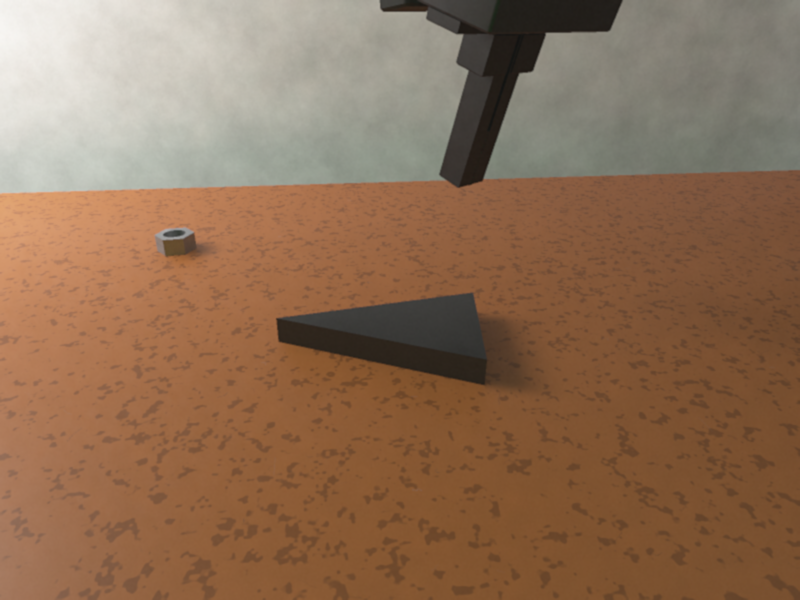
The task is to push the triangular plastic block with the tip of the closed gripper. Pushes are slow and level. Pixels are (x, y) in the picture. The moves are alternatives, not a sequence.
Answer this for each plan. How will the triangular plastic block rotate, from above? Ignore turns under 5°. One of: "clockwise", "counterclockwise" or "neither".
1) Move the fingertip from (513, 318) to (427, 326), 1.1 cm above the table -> neither
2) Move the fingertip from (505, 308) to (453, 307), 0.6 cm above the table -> counterclockwise
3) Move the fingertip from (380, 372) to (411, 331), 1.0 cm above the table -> neither
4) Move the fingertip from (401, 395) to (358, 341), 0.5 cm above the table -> clockwise
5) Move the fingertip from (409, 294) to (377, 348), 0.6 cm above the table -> counterclockwise
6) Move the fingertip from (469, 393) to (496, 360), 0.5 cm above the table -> counterclockwise
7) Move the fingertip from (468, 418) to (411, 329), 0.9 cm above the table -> counterclockwise
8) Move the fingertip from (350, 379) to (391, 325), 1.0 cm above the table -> clockwise
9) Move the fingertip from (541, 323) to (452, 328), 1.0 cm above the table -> neither
